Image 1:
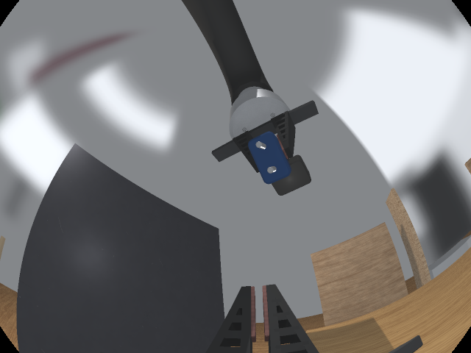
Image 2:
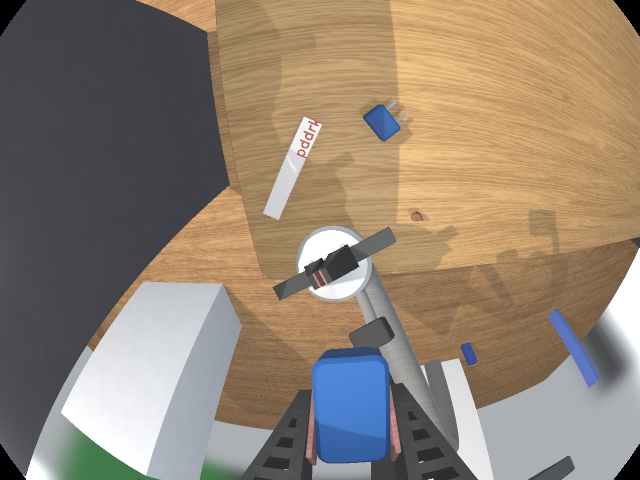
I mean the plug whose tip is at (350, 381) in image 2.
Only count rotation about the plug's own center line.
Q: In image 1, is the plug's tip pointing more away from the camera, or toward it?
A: Toward

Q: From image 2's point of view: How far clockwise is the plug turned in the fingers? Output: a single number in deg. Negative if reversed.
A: 0

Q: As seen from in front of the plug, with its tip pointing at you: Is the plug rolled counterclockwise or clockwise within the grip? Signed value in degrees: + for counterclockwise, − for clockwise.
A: 0
